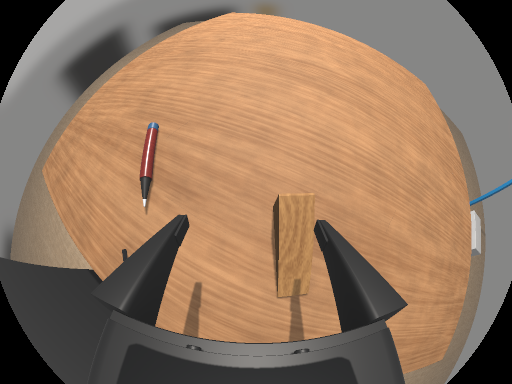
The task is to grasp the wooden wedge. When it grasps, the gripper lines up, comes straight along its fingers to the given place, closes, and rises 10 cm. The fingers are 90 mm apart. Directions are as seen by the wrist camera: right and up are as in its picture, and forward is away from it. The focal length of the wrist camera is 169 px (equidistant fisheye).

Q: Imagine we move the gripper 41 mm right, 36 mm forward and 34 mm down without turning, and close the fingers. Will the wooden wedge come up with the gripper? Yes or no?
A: Yes
